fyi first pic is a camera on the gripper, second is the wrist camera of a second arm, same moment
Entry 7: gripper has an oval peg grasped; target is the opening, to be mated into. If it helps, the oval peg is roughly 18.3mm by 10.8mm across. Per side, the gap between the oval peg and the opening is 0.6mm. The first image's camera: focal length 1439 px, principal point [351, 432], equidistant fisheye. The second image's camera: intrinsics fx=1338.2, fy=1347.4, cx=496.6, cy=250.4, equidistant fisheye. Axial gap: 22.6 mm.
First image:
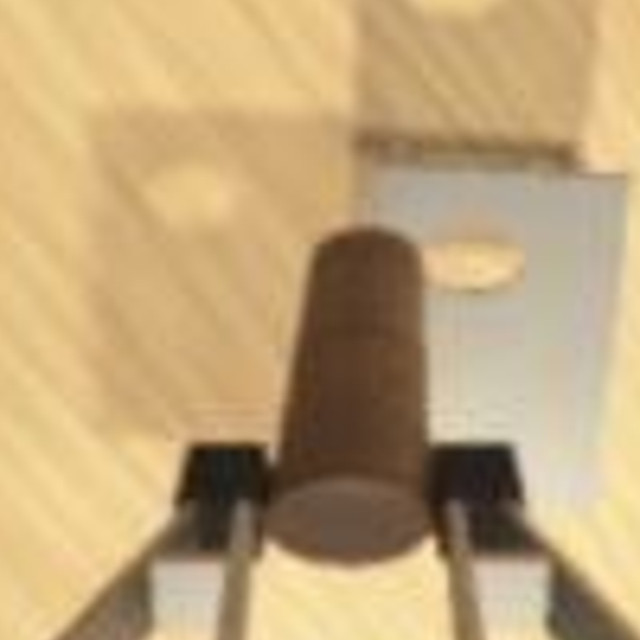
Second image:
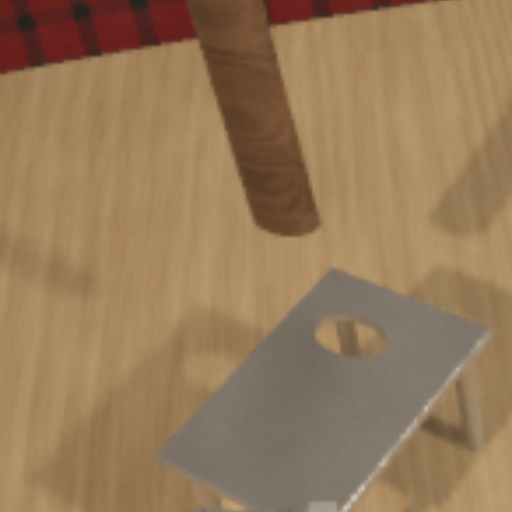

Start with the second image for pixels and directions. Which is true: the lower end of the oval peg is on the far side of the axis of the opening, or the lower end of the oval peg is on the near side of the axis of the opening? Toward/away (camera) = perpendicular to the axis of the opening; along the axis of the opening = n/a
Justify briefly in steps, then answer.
The second image: leading end at [285, 218], opening at [350, 335]
The first image: leading end at [366, 258], opening at [471, 261]
Let g be the gap along the axis, d the offset away from the second image's camera, and s the offset to the right in the second image
s ≈ -8.5 mm
In the second image it looks 29.0 mm out along the axis: 0.71 g + 0.7 d + 0.01 s = 29.0
In the first image it looks -4.5 mm out along the axis: 0.32 g - 0.84 d - 0.45 s = -4.5
Solving: g = 22.7 mm, d = 18.5 mm
=> Far side

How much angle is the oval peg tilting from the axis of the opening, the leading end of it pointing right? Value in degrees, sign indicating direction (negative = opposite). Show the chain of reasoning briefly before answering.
Leading end at [285, 218]
50 mm back along its center line: [234, 36]
If it were straight, that would be at [243, 35]
The difference has a component of 9.3 px left
At about 4.84 px/mm, that's 9.3 / 4.84 = 1.9 mm
Its rear end leans asin(1.9 / 50) = 2° that way, so its leading end points right
=> 2
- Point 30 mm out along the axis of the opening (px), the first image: [486, 319]
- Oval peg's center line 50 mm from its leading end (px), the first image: [357, 384]
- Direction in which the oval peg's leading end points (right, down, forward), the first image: [0.03, -0.44, 0.90]
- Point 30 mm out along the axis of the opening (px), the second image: [329, 238]
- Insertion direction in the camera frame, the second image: [0.08, 0.74, 0.67]
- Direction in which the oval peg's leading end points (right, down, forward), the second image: [0.12, 0.73, 0.67]
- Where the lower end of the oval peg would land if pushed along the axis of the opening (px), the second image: [303, 290]
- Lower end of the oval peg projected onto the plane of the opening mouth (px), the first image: [365, 219]

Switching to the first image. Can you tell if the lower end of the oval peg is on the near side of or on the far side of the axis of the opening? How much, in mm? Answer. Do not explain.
Near side, 10.6 mm

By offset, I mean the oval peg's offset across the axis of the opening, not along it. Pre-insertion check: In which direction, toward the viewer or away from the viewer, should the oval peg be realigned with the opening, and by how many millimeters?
Away from the viewer, 10.6 mm

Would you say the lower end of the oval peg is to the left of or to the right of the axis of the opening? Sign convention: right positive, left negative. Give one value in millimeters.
-17.4

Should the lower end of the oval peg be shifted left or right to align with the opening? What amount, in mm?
Right, 17.4 mm
